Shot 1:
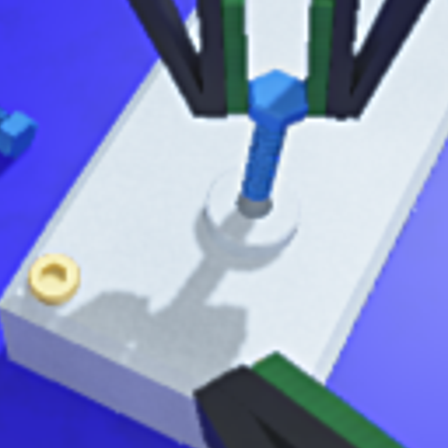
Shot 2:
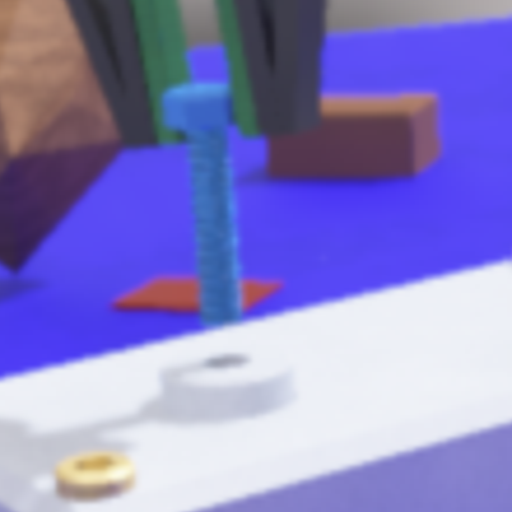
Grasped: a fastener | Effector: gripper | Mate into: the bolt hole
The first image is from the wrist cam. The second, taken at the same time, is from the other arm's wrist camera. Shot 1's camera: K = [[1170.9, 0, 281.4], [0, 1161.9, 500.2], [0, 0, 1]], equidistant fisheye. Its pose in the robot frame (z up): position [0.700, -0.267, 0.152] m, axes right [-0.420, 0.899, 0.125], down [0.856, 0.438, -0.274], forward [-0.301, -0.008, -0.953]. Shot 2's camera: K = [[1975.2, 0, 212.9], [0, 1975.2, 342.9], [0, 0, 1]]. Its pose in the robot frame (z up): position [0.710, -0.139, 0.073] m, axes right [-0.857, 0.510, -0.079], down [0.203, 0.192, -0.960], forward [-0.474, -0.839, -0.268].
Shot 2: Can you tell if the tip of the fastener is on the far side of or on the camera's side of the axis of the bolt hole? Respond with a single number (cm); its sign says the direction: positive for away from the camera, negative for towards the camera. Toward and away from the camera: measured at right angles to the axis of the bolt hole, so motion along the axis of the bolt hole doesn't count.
0.00
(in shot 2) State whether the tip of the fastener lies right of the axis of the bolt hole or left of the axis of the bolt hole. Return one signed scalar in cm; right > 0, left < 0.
-0.01
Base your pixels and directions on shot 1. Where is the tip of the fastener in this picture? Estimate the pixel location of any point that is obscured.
(256,189)
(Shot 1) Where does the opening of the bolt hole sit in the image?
(254,203)
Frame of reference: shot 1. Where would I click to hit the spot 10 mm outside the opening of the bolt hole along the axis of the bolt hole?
(262,161)
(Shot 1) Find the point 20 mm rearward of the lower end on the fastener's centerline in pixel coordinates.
(277,97)
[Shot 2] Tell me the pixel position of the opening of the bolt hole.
(225,361)
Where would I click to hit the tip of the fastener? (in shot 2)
(221,322)
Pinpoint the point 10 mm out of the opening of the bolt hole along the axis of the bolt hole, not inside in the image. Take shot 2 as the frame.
(217,254)
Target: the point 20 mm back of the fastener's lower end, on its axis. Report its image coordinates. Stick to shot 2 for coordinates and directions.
(205,101)
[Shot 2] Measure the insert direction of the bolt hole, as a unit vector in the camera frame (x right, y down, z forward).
[0.08, 0.96, 0.27]
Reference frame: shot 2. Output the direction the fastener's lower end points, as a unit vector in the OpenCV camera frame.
[0.07, 0.96, 0.27]
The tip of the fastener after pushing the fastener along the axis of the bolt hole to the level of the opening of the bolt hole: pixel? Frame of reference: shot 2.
(224,361)
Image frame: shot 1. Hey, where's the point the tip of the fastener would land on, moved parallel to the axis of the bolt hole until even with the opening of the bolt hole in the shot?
(253,204)
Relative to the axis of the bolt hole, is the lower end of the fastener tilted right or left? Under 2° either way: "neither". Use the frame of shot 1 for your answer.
neither
